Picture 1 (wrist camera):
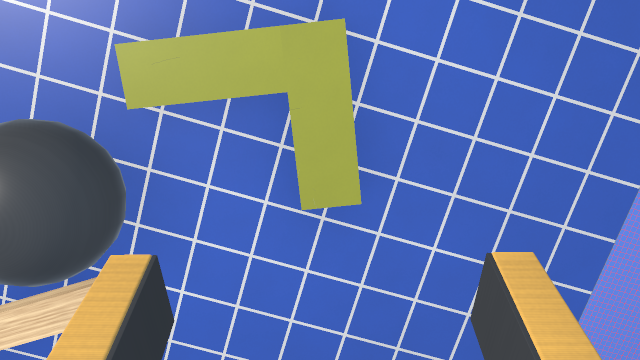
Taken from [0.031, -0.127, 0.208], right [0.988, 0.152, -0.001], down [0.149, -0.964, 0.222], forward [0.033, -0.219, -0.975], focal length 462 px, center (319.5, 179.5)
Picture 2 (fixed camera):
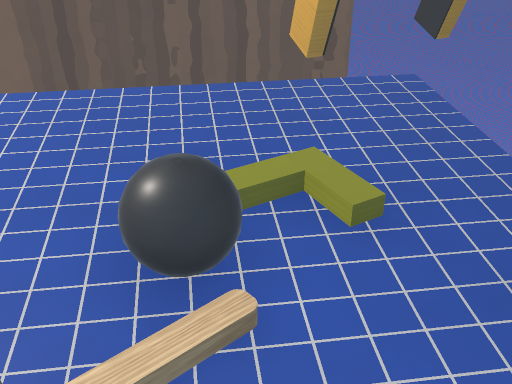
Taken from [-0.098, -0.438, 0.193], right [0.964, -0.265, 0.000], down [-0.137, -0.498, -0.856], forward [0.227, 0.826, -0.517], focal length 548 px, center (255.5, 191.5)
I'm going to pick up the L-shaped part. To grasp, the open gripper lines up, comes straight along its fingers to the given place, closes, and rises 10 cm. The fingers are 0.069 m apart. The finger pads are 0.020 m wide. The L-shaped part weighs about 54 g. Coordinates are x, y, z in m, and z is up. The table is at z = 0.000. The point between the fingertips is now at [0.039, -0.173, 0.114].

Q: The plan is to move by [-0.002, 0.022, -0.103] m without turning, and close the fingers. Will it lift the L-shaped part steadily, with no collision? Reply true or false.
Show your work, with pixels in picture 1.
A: Open fingertips: [244, 134] and [405, 132]
Their height above the table: 0.011 m
Way in: clear.
The fingers overlap it by 0.009 m from their tips.
Width at the pads: 0.027 m
Once gripped, the pads press on it head-on.
Weight: about 54 g
Center of mass: [269, 94]
The pads can hold that.
Answer: true

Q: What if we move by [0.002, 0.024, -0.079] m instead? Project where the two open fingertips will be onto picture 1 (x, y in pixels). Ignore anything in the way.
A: [245, 138] and [428, 137]

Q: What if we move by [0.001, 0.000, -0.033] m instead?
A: [207, 238] and [443, 236]

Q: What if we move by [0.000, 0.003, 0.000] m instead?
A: [167, 276] and [480, 274]
